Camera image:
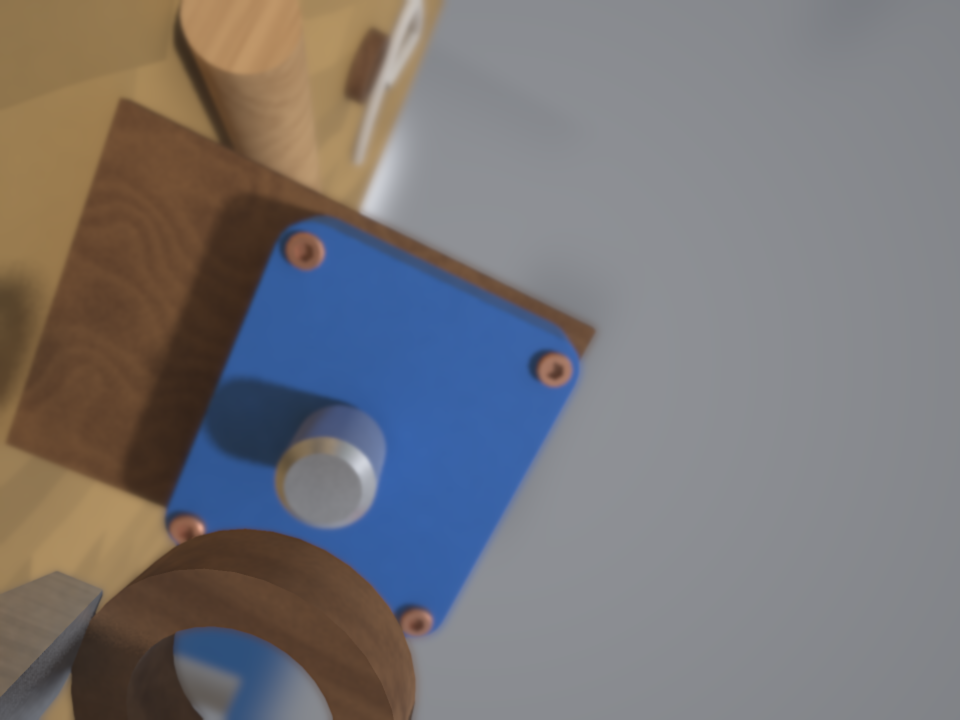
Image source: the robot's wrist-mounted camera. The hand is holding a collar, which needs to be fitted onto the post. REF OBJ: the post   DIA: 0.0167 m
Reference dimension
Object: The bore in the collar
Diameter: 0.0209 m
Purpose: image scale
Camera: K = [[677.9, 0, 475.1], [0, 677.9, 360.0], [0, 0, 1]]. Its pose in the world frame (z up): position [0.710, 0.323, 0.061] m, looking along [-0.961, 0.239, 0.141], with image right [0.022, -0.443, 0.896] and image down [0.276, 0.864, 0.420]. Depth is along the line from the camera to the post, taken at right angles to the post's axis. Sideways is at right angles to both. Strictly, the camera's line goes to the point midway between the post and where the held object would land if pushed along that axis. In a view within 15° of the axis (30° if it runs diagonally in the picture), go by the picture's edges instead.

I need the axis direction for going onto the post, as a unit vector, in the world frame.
[-1.00, 0.00, 0.00]
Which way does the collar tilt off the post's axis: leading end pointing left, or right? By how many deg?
10° right
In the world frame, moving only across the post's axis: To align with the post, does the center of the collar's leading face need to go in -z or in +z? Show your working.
Move right ≈ -1.9 mm, along [0.00, -0.06, 1.00]
Move away from the camera ≈ 0.1 mm, along [0.00, 1.00, 0.06]
z: -1.9 × 1.0 + 0.1 × 0.06 = -1.9 mm
Final answer: -z
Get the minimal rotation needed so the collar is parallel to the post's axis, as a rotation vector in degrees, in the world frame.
[0, -10, -1]
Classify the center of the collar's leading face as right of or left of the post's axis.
Right
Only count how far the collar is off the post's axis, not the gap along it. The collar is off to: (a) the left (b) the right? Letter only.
b
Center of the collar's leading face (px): (266, 668)
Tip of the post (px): (323, 489)
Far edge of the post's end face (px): (310, 521)
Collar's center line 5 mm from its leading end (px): (244, 702)
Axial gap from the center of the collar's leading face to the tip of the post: 40.1 mm
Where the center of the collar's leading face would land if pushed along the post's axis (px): (334, 493)
